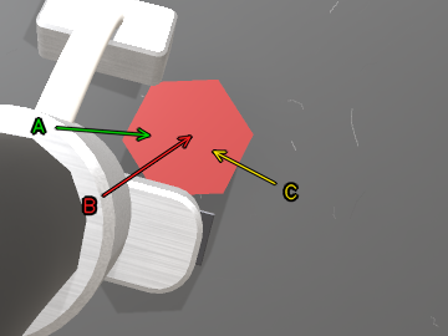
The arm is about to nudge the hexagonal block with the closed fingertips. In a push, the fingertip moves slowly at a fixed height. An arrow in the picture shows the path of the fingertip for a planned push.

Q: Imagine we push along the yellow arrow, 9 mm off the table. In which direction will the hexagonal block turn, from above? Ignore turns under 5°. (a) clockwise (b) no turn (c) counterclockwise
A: b

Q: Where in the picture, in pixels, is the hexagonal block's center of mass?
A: [187, 138]

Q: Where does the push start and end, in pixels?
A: From [275, 183] to [214, 151]
